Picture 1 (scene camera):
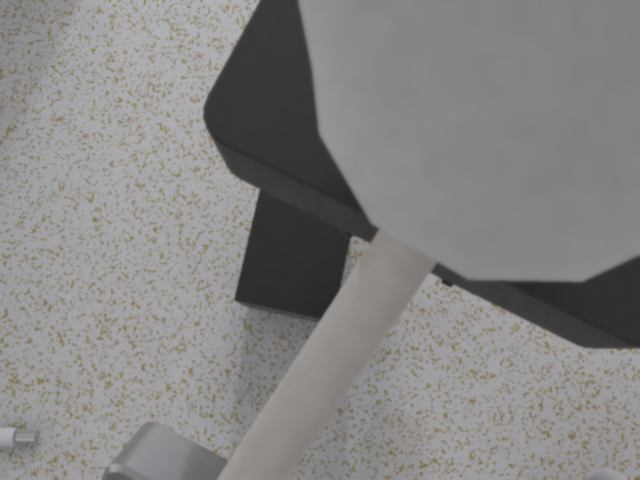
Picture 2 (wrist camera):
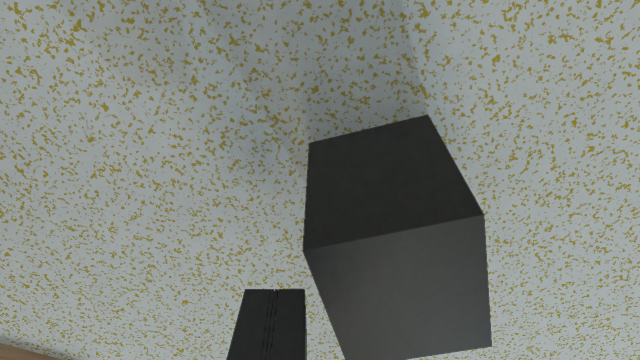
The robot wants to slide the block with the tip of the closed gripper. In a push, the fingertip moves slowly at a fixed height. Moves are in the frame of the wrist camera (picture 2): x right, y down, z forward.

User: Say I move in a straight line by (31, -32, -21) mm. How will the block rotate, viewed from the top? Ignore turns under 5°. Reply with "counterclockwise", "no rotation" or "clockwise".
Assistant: clockwise

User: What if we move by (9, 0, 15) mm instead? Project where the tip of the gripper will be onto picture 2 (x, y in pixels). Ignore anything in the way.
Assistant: (304, 297)
